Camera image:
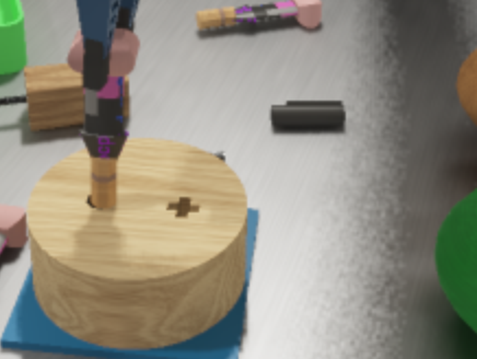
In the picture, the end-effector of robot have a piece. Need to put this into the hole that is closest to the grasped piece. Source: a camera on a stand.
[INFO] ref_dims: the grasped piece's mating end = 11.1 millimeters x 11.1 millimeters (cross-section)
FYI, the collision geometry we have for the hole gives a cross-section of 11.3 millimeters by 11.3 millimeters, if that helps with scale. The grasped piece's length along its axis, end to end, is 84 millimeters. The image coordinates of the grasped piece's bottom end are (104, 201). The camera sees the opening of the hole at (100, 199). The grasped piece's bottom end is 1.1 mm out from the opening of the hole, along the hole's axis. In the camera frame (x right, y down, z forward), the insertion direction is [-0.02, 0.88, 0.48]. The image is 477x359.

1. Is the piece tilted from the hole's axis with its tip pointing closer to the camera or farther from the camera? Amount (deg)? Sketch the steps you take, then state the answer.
Tip at (104, 201)
50 mm back along its center line: (104, 104)
If it were straight, that would be at (99, 109)
The difference has a component of 4.5 px farther from the camera
At about 1.3 px/mm, that's 4.5 / 1.3 = 3.5 mm
Its back end leans asin(3.5 / 50) = 4° that way, so its tip points closer to the camera
So: closer, 4°
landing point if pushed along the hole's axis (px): (104, 203)
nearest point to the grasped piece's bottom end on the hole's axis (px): (100, 197)
